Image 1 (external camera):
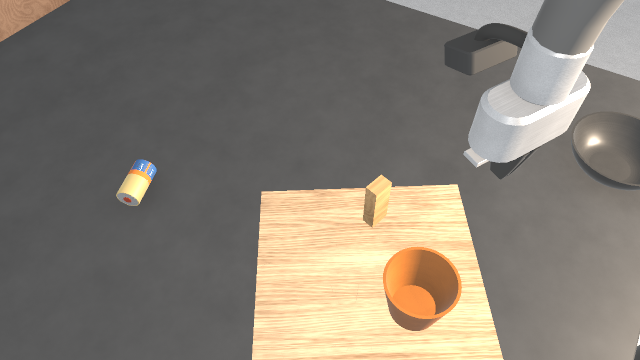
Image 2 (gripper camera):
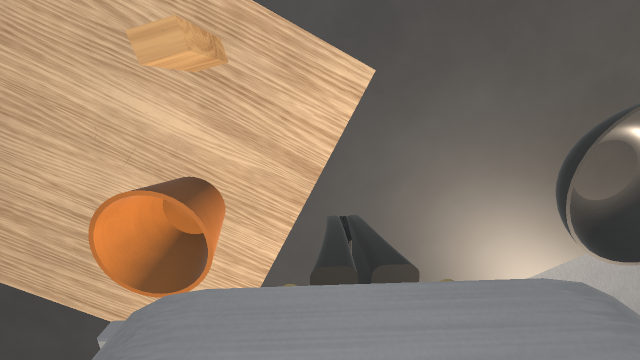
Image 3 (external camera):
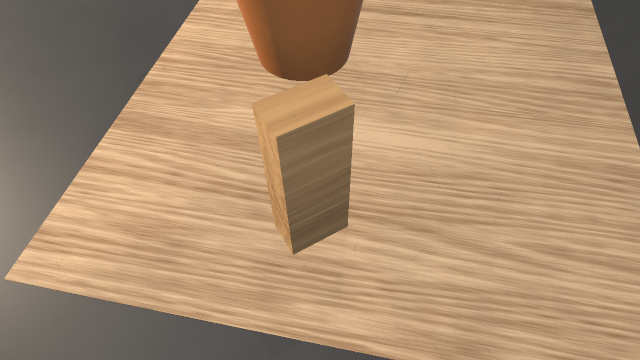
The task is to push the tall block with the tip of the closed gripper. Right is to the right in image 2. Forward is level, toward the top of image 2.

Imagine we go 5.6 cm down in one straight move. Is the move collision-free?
Yes
